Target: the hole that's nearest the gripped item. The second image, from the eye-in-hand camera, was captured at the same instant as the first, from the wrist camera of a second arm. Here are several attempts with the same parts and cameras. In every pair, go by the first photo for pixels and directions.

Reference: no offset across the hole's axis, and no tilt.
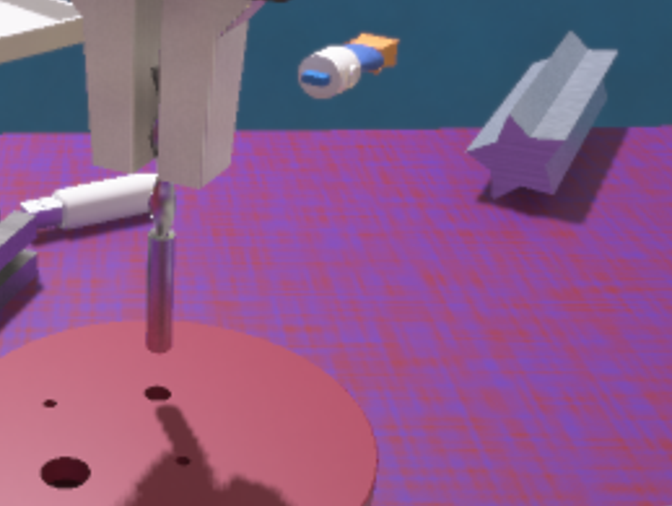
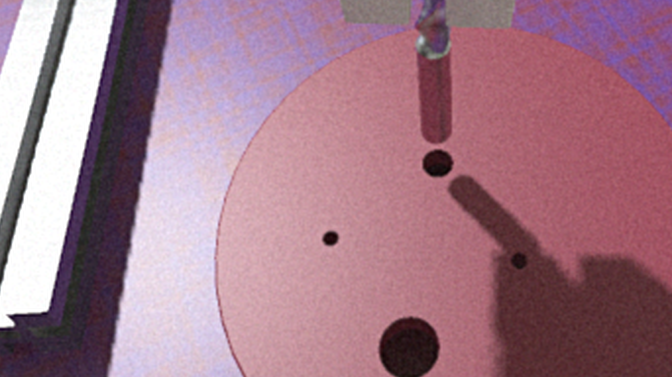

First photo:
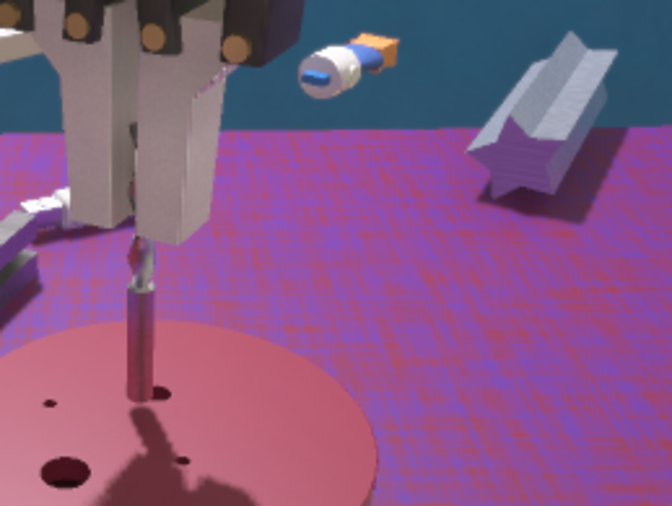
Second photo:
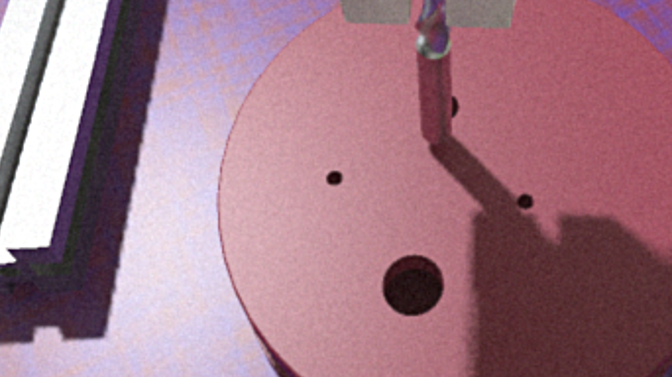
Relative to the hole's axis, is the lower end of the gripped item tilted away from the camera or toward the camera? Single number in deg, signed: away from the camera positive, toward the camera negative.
0

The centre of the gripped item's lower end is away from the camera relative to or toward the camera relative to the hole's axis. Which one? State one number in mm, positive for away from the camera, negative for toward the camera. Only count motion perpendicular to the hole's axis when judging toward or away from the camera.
-5.9

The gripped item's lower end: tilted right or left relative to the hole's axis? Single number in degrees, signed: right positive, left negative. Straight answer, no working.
0

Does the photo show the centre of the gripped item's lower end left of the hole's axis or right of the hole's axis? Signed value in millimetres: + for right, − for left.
-3.9
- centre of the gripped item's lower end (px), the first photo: (139, 397)
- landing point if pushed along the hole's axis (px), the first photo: (139, 408)
